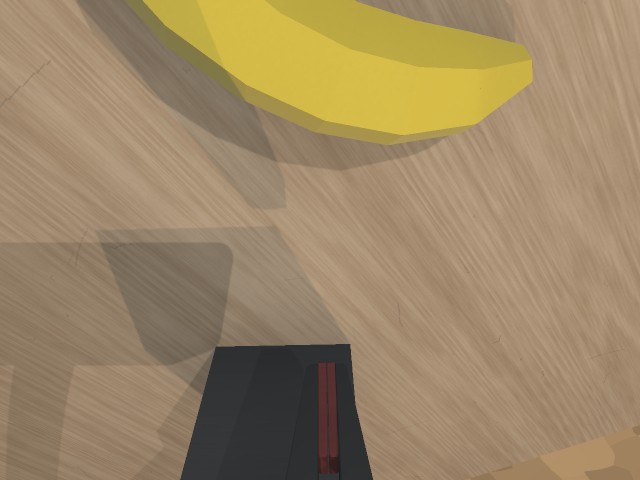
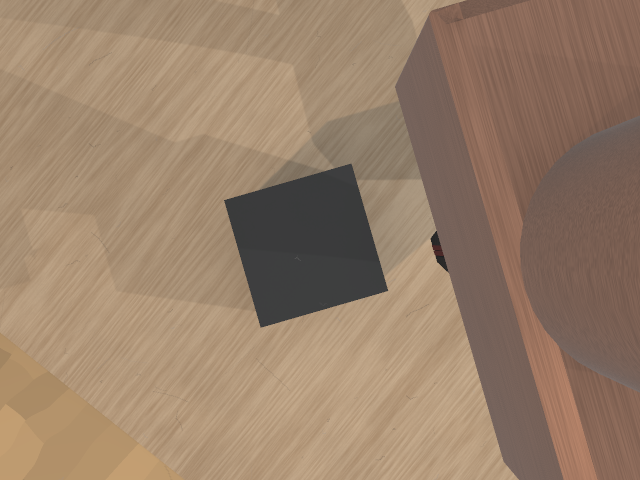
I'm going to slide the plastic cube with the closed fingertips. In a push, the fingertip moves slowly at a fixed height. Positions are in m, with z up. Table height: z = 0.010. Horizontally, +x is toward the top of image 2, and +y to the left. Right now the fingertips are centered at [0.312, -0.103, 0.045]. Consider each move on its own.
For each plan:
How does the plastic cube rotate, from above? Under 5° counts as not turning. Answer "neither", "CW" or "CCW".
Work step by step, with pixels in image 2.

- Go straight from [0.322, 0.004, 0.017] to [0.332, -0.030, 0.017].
Center of mass: [307, 245]
Path: [206, 225] to [277, 204]
Looking along the push, its line passes 0.023 m left of the center of mass.
Pushing on the left turns it clockwise.
Answer: CW

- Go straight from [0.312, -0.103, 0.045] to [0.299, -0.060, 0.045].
Center of mass: [307, 245]
Path: [442, 247] to [343, 276]
Looking along the push, its line passes 0.017 m left of the center of mass.
Pushing on the left turns it clockwise.
Answer: CW

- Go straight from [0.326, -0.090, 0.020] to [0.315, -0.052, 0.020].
Center of mass: [307, 245]
Path: [404, 217] to [324, 240]
The line of the push goes through the center of mass.
That leaves almost no lever to turn it.
Answer: neither
